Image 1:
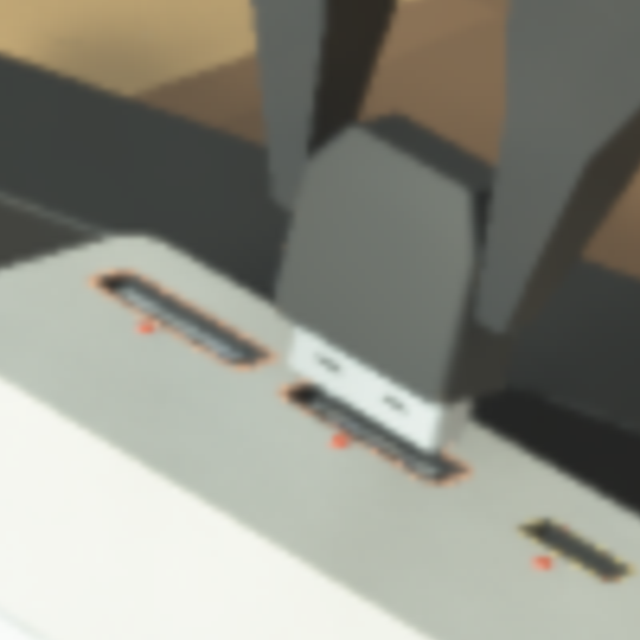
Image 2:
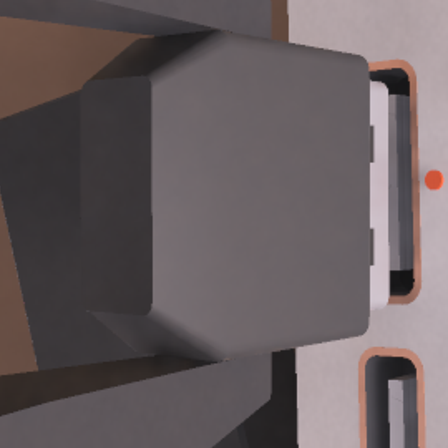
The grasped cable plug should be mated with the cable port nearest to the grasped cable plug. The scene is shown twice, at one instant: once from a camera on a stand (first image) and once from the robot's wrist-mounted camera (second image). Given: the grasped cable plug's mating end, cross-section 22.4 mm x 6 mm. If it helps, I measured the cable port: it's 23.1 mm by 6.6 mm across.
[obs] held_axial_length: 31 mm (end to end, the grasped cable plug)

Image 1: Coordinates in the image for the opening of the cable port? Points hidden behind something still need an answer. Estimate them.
(374, 431)
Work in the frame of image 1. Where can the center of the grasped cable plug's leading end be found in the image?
(373, 403)
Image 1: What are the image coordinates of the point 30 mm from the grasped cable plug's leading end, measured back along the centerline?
(433, 156)
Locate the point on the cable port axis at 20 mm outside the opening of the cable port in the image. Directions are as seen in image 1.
(414, 269)
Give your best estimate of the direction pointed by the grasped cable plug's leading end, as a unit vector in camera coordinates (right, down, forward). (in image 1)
[-0.22, 0.83, 0.51]
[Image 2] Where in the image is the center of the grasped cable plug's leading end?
(366, 195)
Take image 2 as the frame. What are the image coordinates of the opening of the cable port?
(385, 182)
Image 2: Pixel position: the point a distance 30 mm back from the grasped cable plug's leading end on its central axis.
(121, 195)
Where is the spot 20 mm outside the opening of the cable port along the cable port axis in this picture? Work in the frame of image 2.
(245, 180)
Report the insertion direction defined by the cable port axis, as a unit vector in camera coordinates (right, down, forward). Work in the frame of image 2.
[0.53, 0.00, 0.85]
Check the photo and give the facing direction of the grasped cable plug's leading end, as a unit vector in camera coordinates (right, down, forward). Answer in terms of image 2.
[0.53, 0.00, 0.85]
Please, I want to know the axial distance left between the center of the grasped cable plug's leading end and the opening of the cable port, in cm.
0.3 cm
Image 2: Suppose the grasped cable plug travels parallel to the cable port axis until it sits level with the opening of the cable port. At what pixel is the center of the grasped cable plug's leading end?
(383, 195)
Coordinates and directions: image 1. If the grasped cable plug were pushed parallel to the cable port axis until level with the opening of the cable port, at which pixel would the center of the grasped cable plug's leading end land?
(368, 425)
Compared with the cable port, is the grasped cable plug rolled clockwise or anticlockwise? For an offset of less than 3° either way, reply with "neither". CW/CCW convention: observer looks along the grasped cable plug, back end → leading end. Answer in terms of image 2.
neither
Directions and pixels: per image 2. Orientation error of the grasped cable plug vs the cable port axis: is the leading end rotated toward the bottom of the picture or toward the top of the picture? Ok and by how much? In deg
0°
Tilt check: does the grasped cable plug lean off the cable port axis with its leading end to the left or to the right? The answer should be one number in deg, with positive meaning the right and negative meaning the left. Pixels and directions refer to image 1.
0
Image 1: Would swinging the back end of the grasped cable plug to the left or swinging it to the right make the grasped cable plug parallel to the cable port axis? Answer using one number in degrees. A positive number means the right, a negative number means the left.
0
